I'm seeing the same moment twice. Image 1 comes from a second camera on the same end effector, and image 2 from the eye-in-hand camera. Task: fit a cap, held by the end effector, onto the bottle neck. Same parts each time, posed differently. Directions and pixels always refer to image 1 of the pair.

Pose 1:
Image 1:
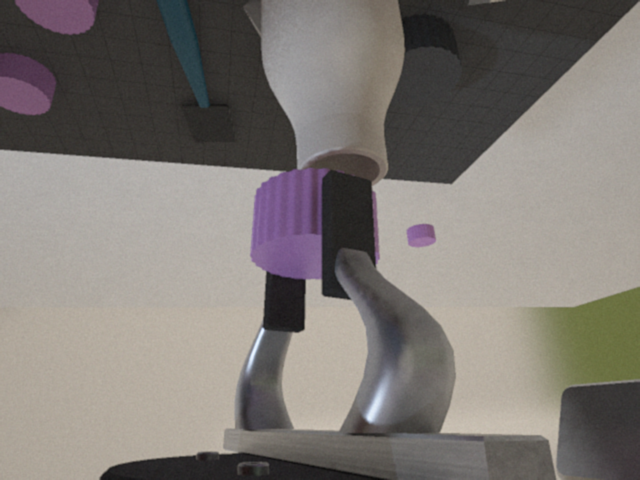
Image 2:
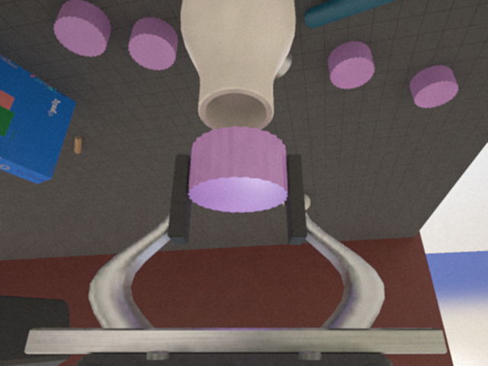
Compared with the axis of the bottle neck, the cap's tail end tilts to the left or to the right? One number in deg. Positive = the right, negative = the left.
-3
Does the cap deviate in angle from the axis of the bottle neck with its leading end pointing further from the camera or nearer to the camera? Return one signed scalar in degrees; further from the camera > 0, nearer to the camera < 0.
+1
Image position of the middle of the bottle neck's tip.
(342, 173)
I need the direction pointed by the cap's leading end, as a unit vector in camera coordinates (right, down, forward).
[0.00, -0.91, 0.42]

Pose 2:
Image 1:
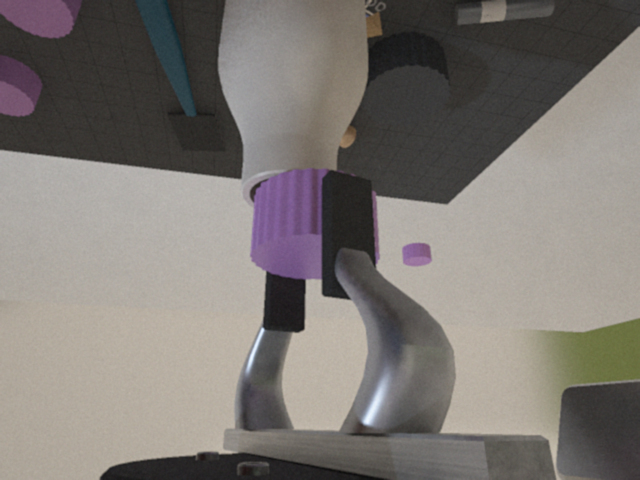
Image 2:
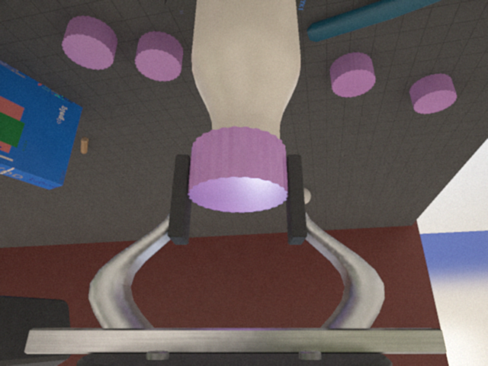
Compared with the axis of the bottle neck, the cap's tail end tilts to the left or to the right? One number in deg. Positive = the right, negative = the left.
0
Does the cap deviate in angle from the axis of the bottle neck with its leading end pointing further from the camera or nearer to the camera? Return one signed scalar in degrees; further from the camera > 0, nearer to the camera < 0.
0
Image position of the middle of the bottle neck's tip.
(289, 197)
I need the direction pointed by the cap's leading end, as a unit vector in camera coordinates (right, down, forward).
[0.00, -0.91, 0.42]

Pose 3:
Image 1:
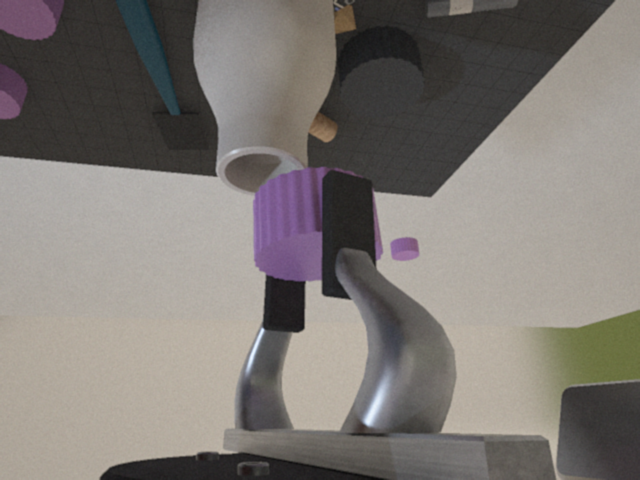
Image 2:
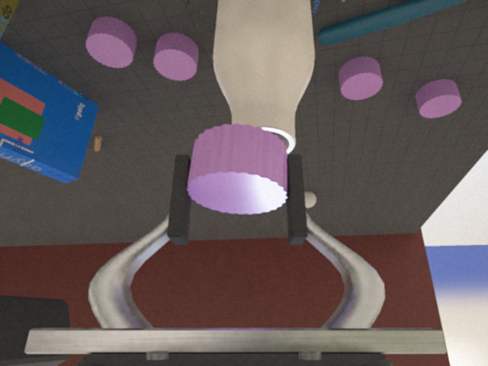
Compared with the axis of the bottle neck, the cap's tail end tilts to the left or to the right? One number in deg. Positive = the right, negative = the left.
+3
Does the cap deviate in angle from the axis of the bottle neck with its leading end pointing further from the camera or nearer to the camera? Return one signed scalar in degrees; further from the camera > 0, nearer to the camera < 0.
+1
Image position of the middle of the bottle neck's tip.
(262, 175)
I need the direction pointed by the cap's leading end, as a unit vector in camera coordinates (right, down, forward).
[-0.09, -0.89, 0.44]

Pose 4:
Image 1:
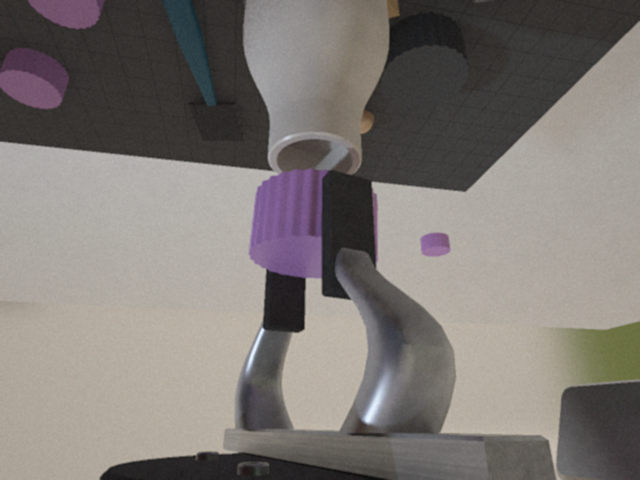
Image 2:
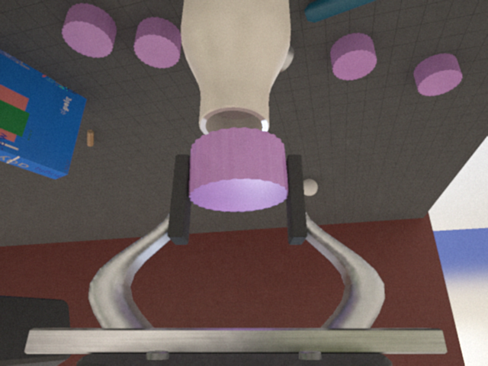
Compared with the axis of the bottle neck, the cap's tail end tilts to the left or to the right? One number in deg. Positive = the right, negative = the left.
-2
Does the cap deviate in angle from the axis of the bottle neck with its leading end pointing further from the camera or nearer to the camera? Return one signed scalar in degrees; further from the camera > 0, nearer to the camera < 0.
-1
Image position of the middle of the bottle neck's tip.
(314, 162)
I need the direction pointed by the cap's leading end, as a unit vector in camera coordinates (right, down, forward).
[0.04, -0.92, 0.39]

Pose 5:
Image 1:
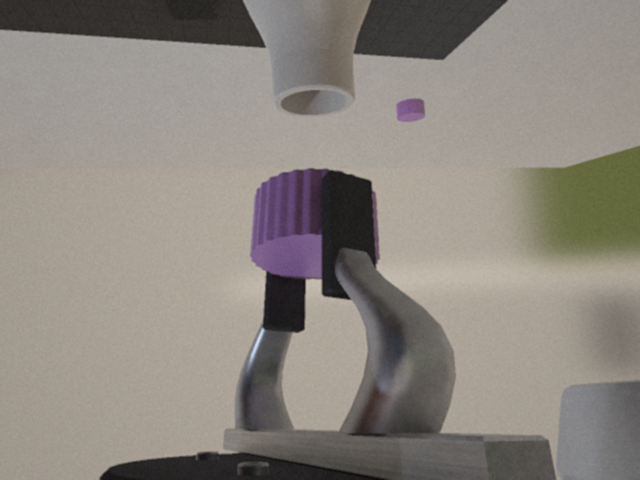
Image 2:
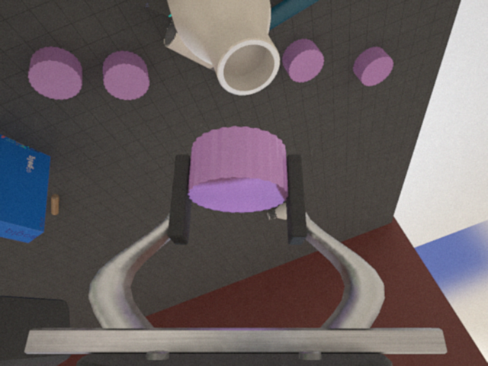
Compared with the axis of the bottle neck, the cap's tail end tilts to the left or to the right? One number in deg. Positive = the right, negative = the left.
-3
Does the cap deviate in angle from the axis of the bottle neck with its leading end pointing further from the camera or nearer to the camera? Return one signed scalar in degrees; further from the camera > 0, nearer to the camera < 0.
+20
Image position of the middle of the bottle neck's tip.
(314, 103)
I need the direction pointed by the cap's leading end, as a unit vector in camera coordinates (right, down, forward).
[0.00, -0.91, 0.42]
